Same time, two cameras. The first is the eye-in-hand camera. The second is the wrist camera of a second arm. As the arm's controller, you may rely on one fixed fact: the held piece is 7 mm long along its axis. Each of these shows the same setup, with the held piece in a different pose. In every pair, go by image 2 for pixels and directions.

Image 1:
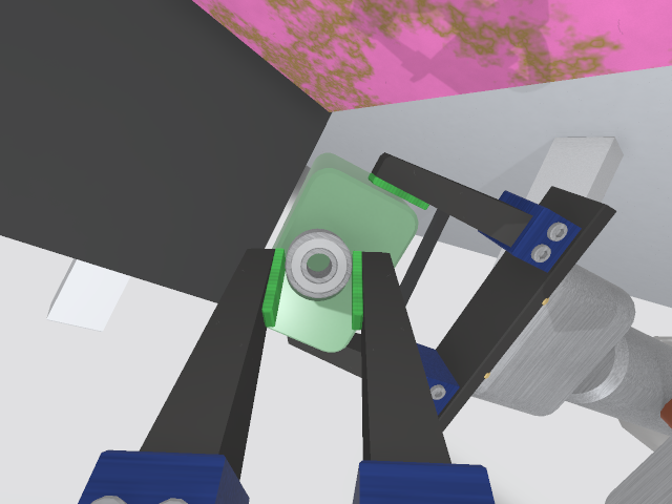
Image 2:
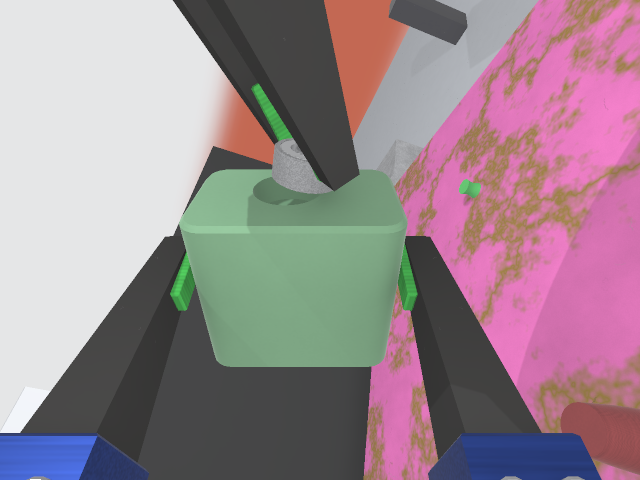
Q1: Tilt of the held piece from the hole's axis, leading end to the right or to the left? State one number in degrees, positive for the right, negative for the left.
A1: -10.1
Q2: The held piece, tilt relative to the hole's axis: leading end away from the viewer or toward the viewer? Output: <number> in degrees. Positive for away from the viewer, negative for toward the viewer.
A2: -0.1
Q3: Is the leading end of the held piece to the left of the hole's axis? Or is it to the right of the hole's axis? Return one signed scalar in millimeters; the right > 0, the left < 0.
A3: 4
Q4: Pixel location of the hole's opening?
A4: (287, 188)

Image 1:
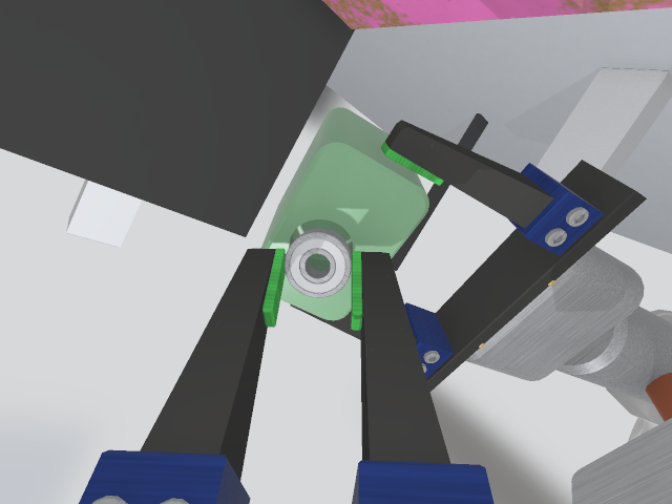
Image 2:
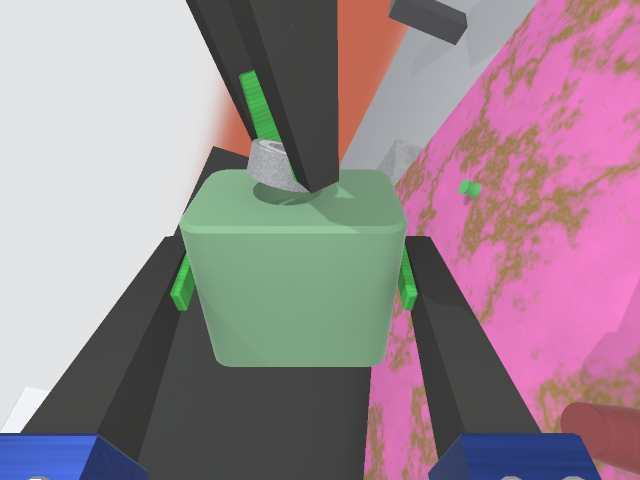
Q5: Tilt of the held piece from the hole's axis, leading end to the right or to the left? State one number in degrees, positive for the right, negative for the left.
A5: -17.2
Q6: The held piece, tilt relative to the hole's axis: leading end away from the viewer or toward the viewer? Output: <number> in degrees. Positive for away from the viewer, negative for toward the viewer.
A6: -9.1
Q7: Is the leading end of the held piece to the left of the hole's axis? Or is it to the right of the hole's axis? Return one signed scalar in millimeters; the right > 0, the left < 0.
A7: -2
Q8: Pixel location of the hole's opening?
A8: (287, 188)

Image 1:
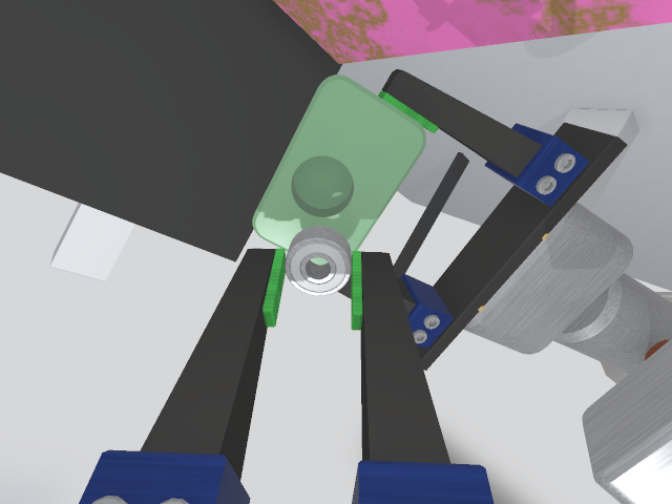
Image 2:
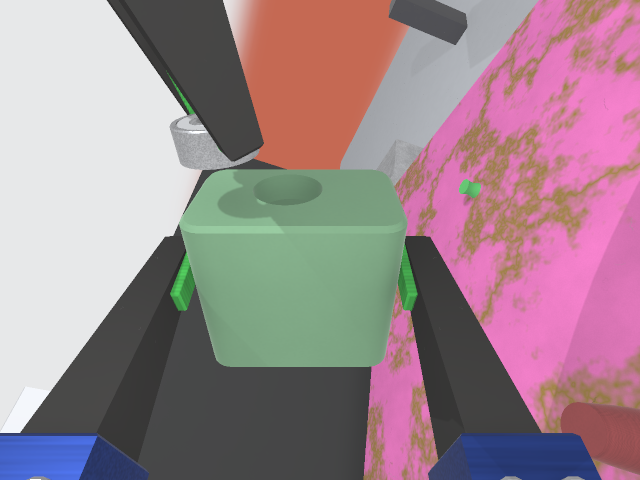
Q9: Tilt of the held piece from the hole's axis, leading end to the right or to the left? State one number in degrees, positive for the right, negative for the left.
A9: 3.0
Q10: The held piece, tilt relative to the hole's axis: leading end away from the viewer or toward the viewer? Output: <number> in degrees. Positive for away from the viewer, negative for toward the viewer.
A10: -1.0
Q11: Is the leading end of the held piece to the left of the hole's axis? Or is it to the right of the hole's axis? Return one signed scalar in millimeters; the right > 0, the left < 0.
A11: -15
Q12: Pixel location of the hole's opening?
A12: (287, 188)

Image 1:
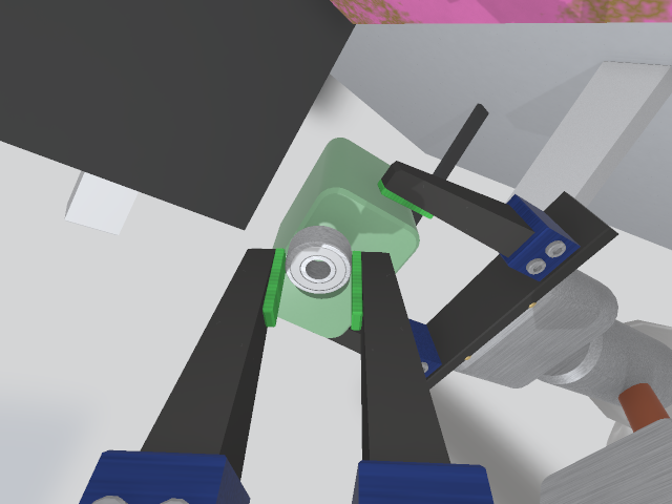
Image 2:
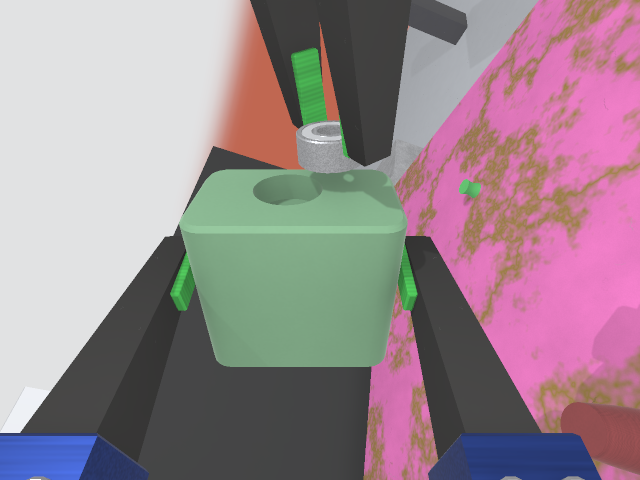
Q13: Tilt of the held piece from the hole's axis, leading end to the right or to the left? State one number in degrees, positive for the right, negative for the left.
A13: 2.6
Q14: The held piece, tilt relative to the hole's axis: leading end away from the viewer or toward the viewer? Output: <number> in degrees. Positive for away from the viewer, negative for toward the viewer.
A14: 1.3
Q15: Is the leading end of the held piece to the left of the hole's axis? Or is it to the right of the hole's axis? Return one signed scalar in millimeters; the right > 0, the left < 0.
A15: 11
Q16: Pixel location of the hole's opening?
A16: (287, 188)

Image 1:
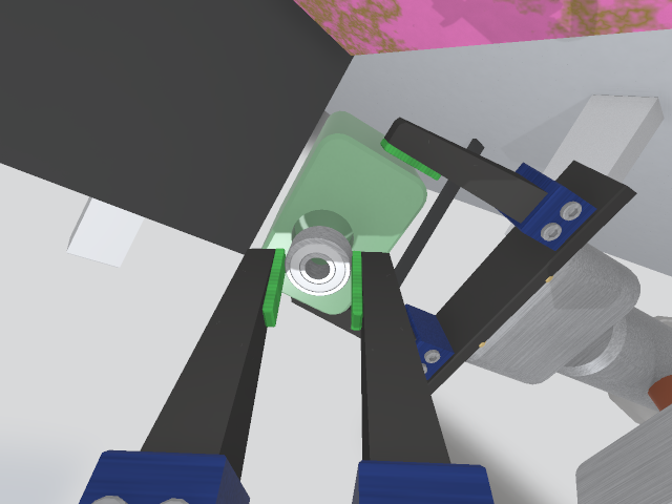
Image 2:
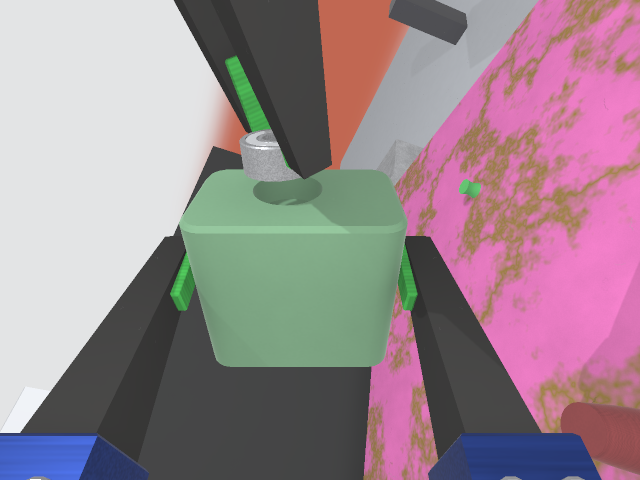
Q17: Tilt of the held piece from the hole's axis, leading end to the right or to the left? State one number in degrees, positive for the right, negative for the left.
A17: 1.5
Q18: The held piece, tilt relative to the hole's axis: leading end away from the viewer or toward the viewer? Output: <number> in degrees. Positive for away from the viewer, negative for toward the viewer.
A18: -2.8
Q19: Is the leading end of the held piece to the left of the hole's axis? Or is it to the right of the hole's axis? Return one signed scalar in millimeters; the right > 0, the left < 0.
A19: -2
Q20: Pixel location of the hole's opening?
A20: (287, 188)
